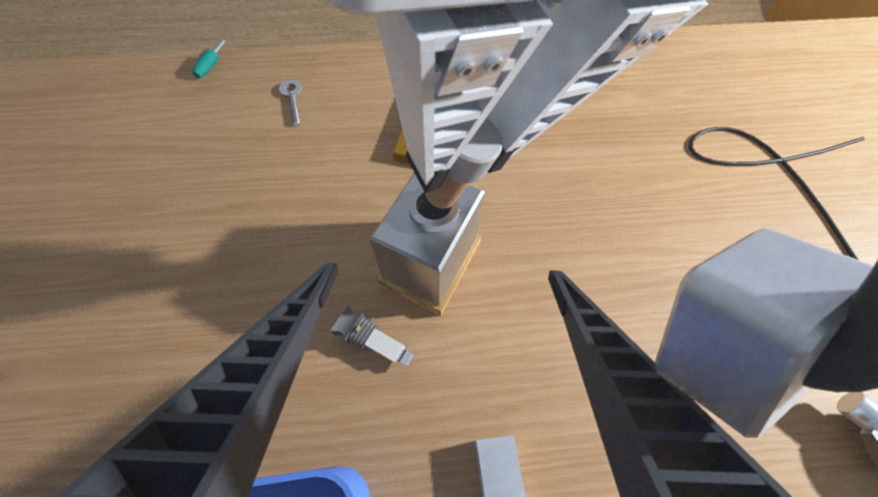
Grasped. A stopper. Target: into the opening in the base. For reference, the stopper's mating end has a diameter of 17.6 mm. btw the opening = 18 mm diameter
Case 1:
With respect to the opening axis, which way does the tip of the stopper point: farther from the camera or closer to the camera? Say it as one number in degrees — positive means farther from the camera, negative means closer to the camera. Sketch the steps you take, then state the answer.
Tip at (440,194)
30 mm back along its center line: (460,158)
If it were straight, that would be at (441,154)
The difference has a component of 2.7 px closer to the camera
At about 1.86 px/mm, that's 2.7 / 1.86 = 1.5 mm
Its top leans asin(1.5 / 30) = 3° that way, so its tip points farther from the camera
So: 3
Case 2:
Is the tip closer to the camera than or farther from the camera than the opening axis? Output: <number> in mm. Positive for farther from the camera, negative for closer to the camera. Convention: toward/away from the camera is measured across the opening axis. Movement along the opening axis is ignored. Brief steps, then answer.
Tip at (440,194), opening at (433,204)
Gap along the axis ≈ 4.0 mm
Pushed straight in, it lands at (440,198)
Its miss has a component of 5.6 px farther from the camera
Scale that way ≈ 1.68 px/mm
Offset = 5.6 / 1.68 = 3.3 mm
So: 3.3
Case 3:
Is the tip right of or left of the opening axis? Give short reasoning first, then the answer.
Tip at (440,194), opening at (433,204)
Gap along the axis ≈ 4.0 mm
Pushed straight in, it lands at (440,198)
Its miss has a component of 6.9 px right
Scale that way ≈ 2.0 px/mm
Offset = 6.9 / 2.0 = 3.4 mm
So: right
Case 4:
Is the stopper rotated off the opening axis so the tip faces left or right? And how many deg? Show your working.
Tip at (440,194)
30 mm back along its center line: (460,158)
If it were straight, that would be at (441,154)
The difference has a component of 19.5 px right
At about 2.34 px/mm, that's 19.5 / 2.34 = 8.3 mm
Its top leans asin(8.3 / 30) = 16° that way, so its tip points left
So: 16 deg left
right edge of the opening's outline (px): (451,204)
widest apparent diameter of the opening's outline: 36 px
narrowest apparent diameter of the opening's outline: 30 px
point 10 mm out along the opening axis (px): (433,192)
